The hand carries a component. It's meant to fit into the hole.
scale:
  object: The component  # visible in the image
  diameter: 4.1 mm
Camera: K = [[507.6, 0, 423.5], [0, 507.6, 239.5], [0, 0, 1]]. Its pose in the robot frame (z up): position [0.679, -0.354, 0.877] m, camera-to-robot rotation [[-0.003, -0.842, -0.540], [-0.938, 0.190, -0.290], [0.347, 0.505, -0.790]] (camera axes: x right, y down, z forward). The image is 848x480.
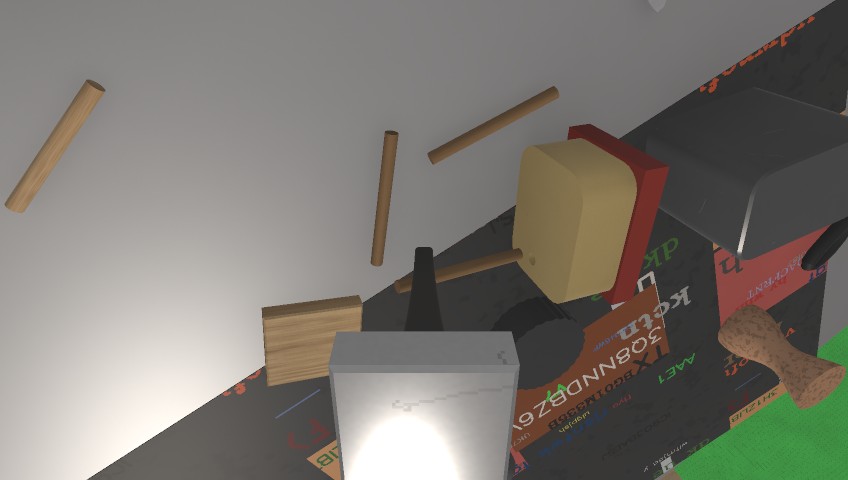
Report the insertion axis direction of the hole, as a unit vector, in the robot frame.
[0.00, -1.00, 0.00]

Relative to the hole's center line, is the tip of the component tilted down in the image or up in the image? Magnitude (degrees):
up, 2°

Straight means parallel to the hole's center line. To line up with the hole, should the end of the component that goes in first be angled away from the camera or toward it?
toward

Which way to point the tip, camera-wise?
Toward the camera.

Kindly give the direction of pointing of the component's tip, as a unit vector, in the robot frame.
[-0.06, -0.99, -0.14]

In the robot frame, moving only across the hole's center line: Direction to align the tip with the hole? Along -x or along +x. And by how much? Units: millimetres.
-x, 5.0 mm

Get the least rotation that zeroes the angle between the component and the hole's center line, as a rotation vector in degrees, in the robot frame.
[-8, 0, 4]

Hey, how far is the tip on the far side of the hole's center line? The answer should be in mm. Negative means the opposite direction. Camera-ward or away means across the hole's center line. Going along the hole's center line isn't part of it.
-4.6
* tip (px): (519, 253)
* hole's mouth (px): (531, 259)
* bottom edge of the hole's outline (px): (533, 265)
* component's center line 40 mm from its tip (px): (415, 281)
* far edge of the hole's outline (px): (528, 259)
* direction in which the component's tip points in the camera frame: [0.88, -0.20, 0.43]
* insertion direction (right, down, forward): [0.94, -0.19, 0.29]
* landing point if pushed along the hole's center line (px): (536, 250)
